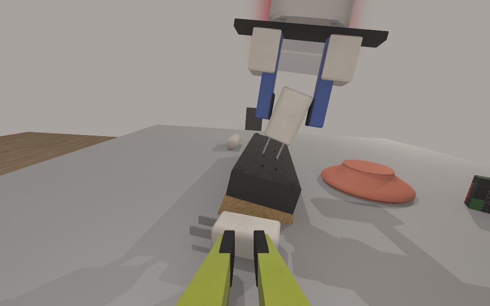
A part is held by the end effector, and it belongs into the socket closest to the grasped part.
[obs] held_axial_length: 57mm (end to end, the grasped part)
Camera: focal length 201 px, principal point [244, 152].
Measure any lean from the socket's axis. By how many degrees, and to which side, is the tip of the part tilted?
7° to the left
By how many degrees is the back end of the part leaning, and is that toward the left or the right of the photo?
7°, toward the right.
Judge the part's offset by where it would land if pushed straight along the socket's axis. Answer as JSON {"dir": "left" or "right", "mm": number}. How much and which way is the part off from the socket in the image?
{"dir": "left", "mm": 2}
